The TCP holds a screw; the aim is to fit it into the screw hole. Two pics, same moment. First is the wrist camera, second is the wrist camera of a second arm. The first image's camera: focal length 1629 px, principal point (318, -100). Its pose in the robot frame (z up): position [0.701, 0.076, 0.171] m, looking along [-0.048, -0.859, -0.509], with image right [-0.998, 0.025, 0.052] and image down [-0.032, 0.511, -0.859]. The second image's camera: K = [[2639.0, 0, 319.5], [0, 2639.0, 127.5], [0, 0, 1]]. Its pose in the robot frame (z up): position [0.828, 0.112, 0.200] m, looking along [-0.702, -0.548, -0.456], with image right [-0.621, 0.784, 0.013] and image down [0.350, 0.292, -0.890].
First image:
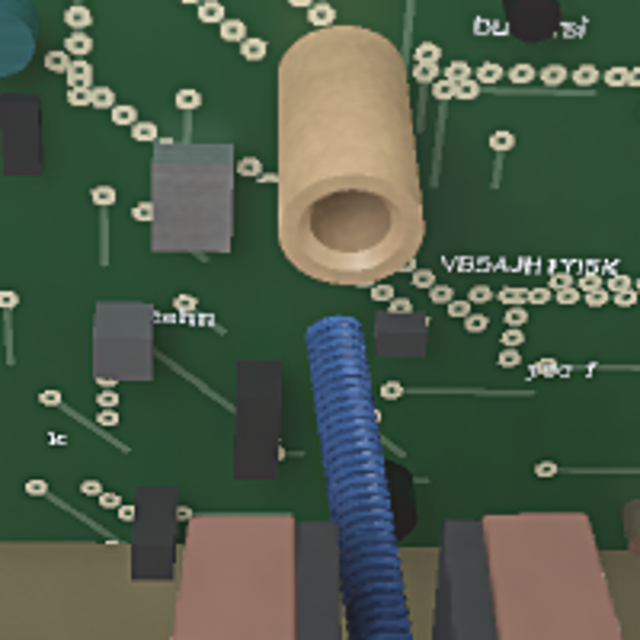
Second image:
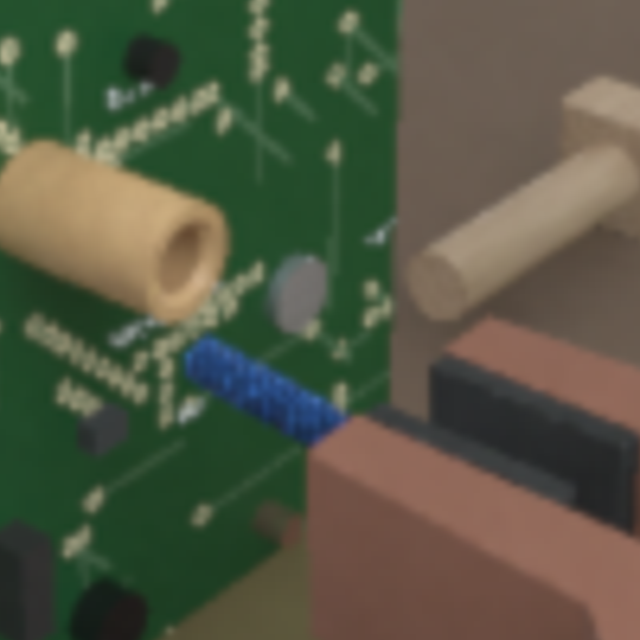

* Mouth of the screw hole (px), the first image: (351, 230)
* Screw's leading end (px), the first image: (333, 330)
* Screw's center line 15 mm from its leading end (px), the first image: (365, 540)
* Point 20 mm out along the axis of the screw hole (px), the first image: (366, 472)
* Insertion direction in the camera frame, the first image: [-0.02, -0.51, 0.86]
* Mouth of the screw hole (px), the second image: (187, 263)
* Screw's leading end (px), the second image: (197, 357)
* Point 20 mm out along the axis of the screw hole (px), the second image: (390, 349)
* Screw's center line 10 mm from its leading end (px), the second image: (301, 415)
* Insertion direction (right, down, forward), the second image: [-0.78, -0.29, 0.55]
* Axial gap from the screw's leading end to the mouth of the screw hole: 1.7 mm
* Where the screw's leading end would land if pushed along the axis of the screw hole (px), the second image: (181, 350)
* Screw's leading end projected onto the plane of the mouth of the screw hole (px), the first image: (332, 312)
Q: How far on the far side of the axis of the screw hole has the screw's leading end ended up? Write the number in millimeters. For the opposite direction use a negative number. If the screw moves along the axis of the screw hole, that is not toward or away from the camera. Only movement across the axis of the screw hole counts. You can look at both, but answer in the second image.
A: +4.1
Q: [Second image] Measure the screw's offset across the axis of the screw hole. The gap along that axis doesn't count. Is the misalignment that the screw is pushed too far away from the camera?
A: Yes
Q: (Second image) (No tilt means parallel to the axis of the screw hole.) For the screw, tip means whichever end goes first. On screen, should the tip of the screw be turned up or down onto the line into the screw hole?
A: down
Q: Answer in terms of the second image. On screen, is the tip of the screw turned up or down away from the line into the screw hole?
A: up
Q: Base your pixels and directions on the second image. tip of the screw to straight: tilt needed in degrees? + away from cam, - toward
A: +12°
